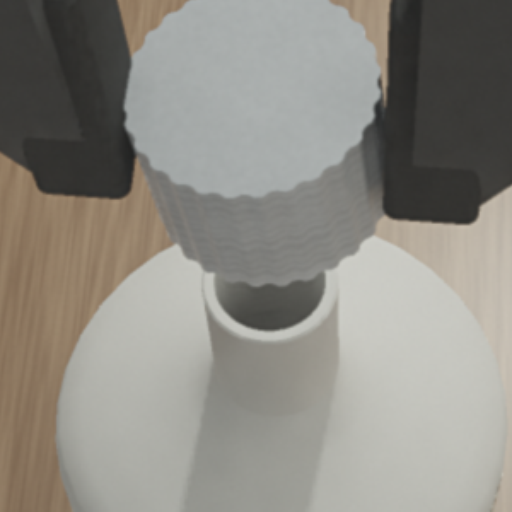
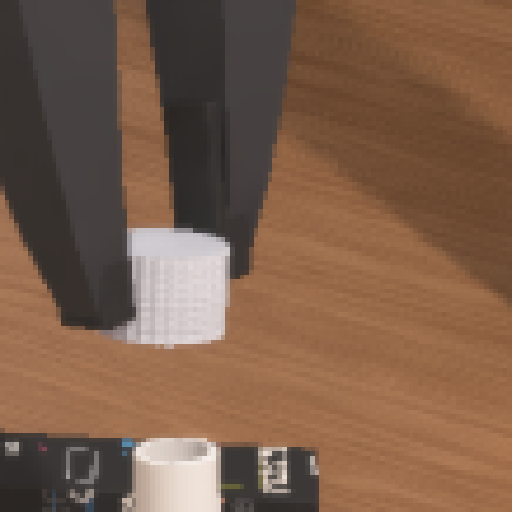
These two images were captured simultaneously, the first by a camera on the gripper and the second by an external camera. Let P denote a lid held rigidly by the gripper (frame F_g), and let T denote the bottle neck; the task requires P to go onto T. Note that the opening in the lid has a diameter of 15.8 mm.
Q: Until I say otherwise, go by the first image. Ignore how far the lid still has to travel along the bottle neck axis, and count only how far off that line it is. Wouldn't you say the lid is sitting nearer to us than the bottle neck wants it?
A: Yes

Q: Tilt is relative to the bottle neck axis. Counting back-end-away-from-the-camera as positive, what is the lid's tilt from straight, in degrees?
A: 2 degrees

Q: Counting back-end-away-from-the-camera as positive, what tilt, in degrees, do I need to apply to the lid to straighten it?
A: -2 degrees

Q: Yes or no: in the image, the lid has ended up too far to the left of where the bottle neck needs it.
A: No

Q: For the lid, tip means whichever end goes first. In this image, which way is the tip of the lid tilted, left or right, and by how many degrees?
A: Right, 5 degrees
